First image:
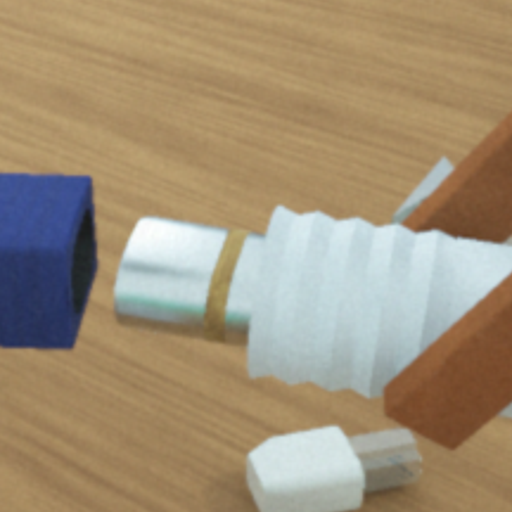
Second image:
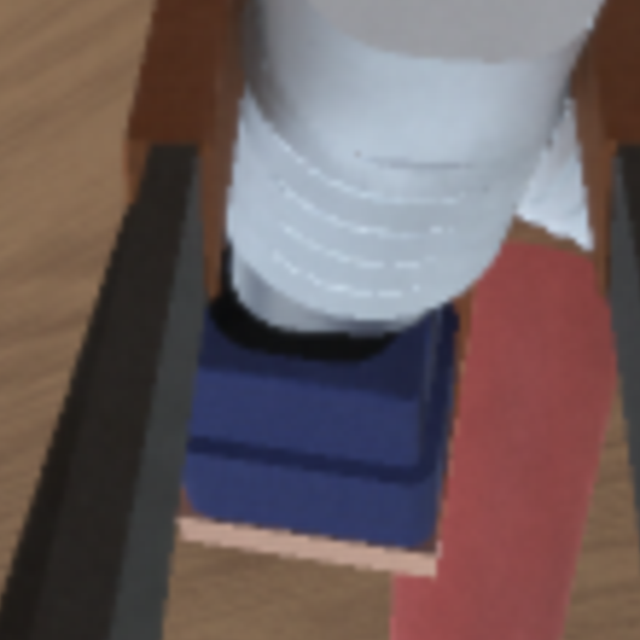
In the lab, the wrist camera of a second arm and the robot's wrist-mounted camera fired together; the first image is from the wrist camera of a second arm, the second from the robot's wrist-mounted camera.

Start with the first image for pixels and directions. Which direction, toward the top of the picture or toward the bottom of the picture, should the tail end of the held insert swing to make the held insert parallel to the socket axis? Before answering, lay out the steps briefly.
Tip at (132, 270)
50 mm back along its center line: (439, 320)
If it were straight, that would be at (441, 280)
The difference has a component of 39.0 px toward the bottom of the picture
At about 6.27 px/mm, that's 39.0 / 6.27 = 6.2 mm
Its tail end leans asin(6.2 / 50) = 7° that way, so its tip points toward the top of the picture
Answer: up

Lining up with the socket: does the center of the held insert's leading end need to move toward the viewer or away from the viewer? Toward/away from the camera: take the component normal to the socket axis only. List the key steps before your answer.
The first image: tip at (132, 270), socket at (83, 260)
The second image: tip at (333, 273), socket at (306, 296)
Let g be the gap along the axis, d the offset away from the first image's camera, and s the offset downward in the first image
s ≈ 1.3 mm
In the first image it looks 7.8 mm out along the axis: 0.99 g + 0.17 d = 7.8
In the second image it looks 2.9 mm across the axis (right is positive): -0.69 d + 0.73 s = 2.9
Solving: g = 8.4 mm, d = -2.8 mm
Answer: away

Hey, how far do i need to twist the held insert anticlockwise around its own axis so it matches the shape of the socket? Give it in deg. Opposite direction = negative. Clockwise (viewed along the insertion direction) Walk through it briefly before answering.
Across its tip, its midline runs from (130, 239) to (133, 299)
Matched to the socket, that would run from (132, 236) to (131, 302)
So it's rolled about 9° anticlockwise
Answer: -9

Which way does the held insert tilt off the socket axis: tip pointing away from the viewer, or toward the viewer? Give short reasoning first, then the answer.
If it were straight, the held insert would be seen about 82° from end-on
It's seen about 77° from end-on
Its tail end leans 82 - 77 = 5° toward the viewer, so its tip points away from the viewer
Answer: away
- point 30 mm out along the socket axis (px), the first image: (266, 266)
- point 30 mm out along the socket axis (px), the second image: (294, 179)
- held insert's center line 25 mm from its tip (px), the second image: (369, 165)
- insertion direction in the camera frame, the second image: [0.00, 0.52, 0.85]
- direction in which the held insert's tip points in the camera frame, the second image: [-0.16, 0.54, 0.83]
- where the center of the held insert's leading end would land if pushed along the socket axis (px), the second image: (335, 303)
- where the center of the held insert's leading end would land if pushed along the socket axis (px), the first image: (79, 268)

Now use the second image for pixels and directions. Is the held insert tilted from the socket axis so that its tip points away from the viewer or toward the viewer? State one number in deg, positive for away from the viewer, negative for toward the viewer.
-1

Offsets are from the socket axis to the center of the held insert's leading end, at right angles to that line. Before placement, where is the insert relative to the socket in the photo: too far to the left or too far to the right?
It's too far to the right.

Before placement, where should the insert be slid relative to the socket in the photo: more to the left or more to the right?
It should be slid more to the left.
